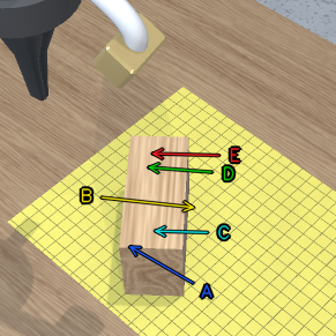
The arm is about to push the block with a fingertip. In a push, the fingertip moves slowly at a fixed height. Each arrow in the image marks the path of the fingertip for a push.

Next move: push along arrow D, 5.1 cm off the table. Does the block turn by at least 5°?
Yes.
